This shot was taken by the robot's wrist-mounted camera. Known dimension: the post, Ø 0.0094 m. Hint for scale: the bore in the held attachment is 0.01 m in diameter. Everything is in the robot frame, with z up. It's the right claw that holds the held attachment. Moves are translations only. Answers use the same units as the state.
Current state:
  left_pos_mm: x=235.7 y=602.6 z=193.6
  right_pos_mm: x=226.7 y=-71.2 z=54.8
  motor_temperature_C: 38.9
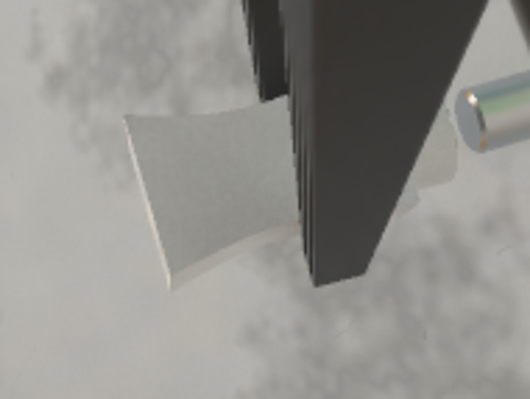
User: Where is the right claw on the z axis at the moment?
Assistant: 54.8 mm
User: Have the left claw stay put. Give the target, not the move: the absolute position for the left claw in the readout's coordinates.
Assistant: x=235.7 y=602.6 z=193.6
